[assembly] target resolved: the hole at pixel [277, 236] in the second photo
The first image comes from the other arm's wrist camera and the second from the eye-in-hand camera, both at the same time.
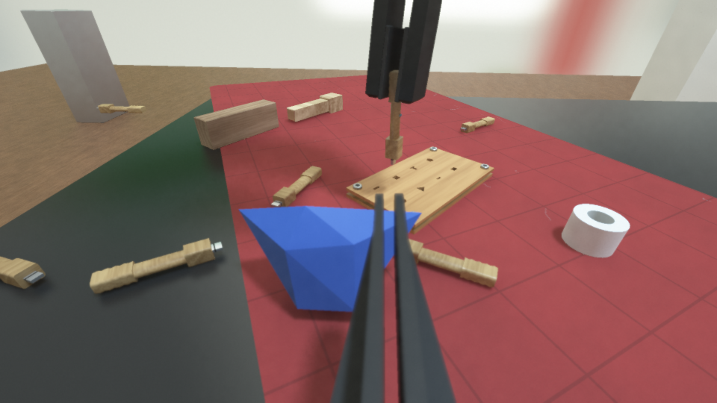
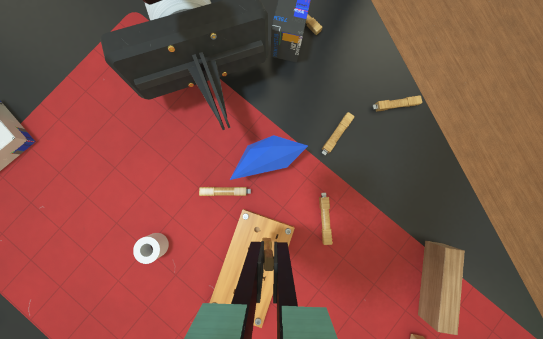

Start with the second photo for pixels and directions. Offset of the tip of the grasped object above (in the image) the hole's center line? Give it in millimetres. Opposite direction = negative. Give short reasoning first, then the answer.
Tip at (266, 241), hole at (277, 236)
Gap along the axis ≈ 21.4 mm
Pushed straight in, it lands at (266, 235)
Its miss has a component of 0.9 px toward the top of the picture
Scale that way ≈ 0.98 px/mm
Offset = 0.9 / 0.98 = 0.9 mm
Final answer: 0.9

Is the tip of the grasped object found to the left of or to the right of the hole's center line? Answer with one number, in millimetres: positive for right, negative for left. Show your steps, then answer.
Tip at (266, 241), hole at (277, 236)
Gap along the axis ≈ 21.4 mm
Pushed straight in, it lands at (266, 235)
Its miss has a component of 10.5 px left
Scale that way ≈ 0.96 px/mm
Offset = 10.5 / 0.96 = 10.9 mm
Final answer: -10.9
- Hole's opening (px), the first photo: (376, 188)
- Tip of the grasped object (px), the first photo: (393, 163)
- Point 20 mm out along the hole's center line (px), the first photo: (377, 161)
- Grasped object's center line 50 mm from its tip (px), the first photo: (397, 79)
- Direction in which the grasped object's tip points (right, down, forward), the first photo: [0.01, 0.86, 0.51]
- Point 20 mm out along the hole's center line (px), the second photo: (277, 241)
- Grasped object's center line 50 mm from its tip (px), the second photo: (268, 262)
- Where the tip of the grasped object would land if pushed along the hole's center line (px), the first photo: (390, 192)

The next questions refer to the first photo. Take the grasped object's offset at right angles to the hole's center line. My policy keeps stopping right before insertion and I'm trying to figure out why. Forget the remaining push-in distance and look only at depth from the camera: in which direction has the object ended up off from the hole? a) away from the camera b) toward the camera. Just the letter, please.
b
